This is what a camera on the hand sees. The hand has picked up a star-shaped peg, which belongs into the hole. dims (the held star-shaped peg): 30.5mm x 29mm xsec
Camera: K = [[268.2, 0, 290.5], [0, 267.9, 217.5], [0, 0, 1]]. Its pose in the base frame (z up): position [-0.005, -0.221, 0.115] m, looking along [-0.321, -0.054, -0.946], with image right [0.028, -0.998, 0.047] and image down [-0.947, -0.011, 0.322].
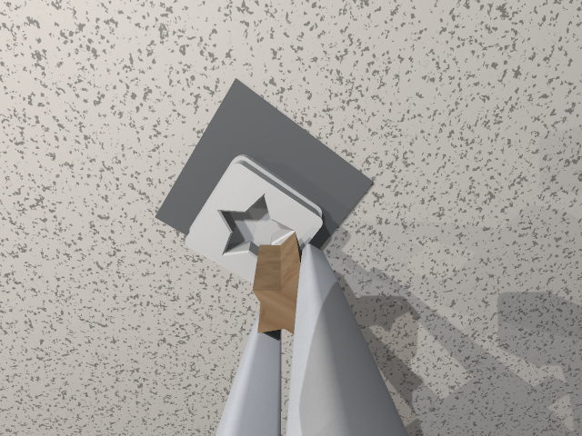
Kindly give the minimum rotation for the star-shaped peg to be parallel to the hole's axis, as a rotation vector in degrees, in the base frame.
[0, 0, 0]
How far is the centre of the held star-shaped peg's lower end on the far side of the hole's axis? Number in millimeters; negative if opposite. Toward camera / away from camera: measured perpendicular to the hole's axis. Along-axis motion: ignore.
+10.1
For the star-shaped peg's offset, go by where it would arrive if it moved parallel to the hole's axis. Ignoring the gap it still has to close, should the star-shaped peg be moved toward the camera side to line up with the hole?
Yes
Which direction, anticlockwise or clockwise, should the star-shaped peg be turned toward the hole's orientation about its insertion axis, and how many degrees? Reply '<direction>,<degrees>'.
clockwise,2
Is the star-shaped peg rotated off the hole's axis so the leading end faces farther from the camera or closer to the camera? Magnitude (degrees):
0 degrees
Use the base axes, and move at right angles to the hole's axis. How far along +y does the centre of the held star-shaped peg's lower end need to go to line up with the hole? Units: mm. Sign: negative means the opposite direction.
+17.2
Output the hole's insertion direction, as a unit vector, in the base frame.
[0.00, 0.00, -1.00]
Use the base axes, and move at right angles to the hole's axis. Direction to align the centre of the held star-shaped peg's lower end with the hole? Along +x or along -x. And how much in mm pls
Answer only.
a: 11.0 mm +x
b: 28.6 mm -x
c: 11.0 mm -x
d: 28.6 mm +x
a
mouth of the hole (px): (253, 232)
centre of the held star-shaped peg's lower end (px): (286, 259)
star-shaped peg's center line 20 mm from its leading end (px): (288, 281)
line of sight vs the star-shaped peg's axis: 28 degrees
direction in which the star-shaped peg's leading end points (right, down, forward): [-0.05, -0.32, 0.94]
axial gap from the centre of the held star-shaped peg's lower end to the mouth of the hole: 9.3 mm
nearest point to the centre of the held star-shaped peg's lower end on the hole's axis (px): (252, 239)
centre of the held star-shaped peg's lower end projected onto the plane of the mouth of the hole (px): (286, 251)
